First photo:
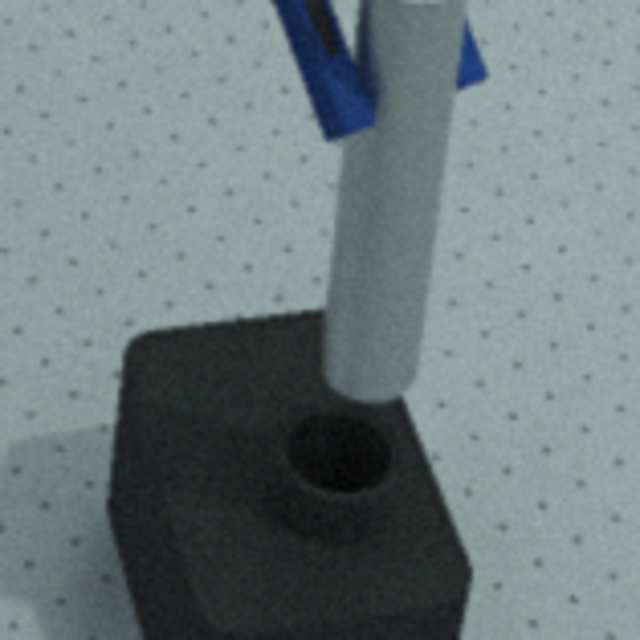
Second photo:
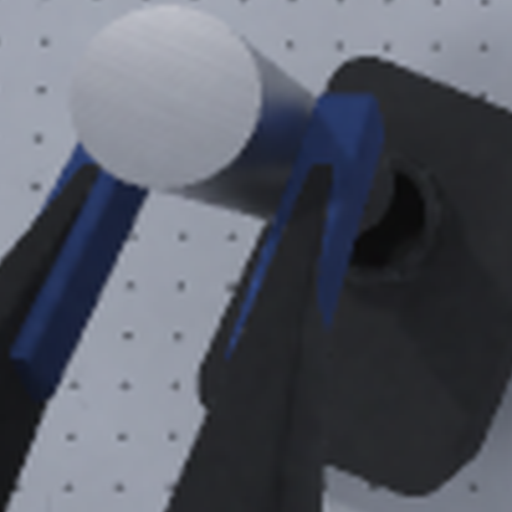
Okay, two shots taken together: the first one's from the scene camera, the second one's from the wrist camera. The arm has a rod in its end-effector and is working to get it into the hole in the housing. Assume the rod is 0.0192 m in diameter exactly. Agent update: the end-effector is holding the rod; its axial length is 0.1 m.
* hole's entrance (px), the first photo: [339, 446]
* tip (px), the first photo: [369, 363]
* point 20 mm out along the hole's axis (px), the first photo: [351, 374]
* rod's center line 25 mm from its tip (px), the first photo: [380, 270]
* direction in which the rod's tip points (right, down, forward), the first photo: [-0.07, 0.84, 0.54]
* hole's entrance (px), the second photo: [370, 215]
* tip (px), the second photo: [338, 184]
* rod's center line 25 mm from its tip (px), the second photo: [310, 170]
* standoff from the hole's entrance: 26 mm
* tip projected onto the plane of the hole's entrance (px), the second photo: [369, 195]
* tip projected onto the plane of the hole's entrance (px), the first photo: [353, 458]
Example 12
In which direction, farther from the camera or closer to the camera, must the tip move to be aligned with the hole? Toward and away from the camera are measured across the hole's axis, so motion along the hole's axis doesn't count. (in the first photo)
farther
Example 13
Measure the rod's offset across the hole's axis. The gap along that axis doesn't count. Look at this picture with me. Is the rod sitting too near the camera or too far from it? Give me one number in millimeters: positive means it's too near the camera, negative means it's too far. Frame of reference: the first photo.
+2 mm
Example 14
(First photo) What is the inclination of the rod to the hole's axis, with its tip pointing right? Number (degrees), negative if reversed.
2
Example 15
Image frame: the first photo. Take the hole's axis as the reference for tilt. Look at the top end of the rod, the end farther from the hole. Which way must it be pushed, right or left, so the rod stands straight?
Right
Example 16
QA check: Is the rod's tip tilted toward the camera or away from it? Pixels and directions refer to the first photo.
The tip is tilted 2° away from the camera.
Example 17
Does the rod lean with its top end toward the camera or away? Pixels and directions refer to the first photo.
toward
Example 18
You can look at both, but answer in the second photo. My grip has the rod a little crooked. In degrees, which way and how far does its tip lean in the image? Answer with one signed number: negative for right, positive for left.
3°
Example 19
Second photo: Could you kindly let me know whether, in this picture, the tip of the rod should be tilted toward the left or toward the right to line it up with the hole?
The tip should be tilted toward the right.
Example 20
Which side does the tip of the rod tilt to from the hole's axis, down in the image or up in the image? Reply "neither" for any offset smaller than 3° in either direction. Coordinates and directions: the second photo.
neither
